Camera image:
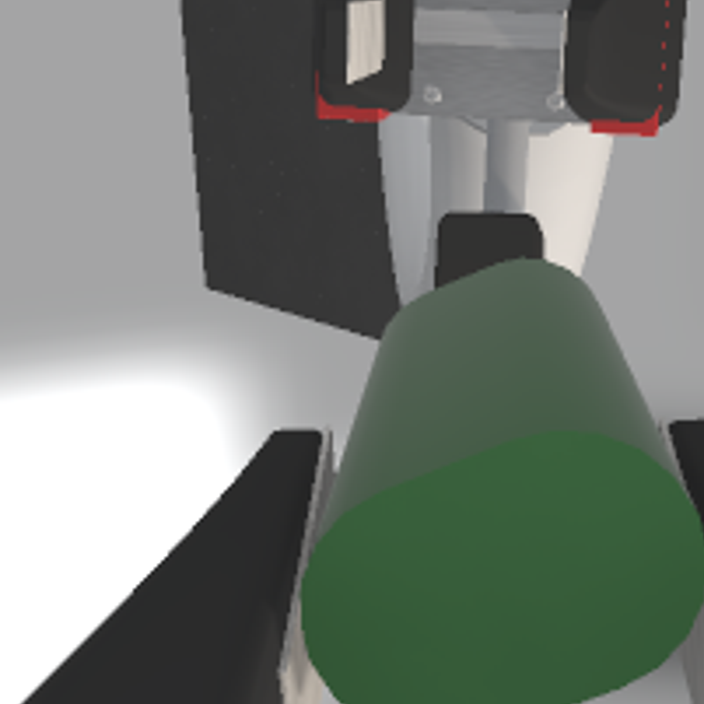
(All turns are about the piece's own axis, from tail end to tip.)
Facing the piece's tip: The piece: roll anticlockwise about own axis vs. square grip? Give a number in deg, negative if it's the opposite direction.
-21.1
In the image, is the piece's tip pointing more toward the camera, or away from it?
Away
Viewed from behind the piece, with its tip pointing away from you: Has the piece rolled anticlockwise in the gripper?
Yes
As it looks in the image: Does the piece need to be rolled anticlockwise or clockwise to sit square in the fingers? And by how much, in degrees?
21.1° clockwise
